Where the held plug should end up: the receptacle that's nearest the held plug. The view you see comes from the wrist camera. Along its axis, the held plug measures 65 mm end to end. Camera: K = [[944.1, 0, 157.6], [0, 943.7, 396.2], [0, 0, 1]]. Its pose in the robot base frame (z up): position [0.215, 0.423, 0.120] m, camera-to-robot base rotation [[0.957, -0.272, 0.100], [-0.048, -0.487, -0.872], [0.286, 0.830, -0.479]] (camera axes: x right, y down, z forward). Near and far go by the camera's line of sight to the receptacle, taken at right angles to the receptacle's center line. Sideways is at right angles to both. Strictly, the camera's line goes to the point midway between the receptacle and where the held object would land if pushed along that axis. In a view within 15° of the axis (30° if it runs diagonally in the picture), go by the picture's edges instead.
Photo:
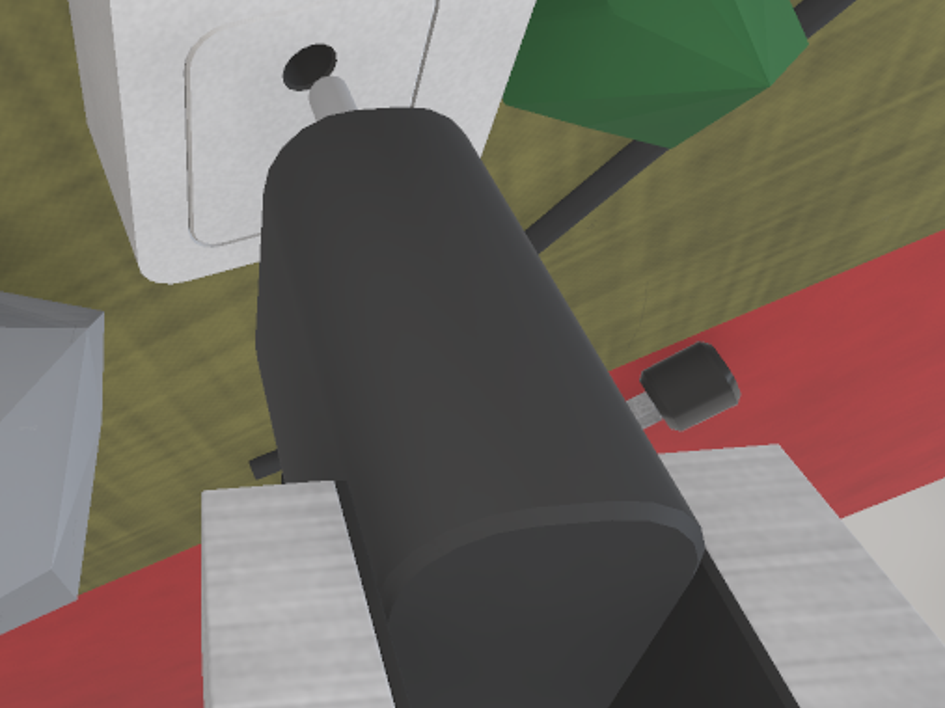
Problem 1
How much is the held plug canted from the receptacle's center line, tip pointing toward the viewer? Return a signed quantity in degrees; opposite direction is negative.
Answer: -19
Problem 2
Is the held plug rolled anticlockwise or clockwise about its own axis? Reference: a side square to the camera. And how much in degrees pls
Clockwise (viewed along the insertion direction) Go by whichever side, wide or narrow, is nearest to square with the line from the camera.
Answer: Clockwise, 22 degrees
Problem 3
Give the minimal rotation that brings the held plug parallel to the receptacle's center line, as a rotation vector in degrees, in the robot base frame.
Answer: [15, 11, 0]
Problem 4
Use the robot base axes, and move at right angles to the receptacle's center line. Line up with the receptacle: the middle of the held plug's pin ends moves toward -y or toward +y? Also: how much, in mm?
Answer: 0 mm
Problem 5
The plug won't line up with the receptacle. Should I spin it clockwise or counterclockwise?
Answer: Spin it 4° counterclockwise.
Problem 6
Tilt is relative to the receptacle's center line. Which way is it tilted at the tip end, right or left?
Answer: right
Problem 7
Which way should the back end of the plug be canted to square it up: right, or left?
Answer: It should be canted right.
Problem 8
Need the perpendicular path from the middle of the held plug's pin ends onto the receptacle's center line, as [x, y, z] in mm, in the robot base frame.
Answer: [0.4, -0.3, 0.0]
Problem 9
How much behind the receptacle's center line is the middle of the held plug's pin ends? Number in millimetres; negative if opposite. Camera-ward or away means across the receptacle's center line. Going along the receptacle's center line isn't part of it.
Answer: 0
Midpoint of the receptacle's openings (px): [302, 130]
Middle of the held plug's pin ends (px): [319, 167]
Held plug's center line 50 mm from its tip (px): [442, 502]
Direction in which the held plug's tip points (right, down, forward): [-0.08, -0.71, 0.70]
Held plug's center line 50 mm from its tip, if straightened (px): [519, 555]
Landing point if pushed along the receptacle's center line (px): [299, 128]
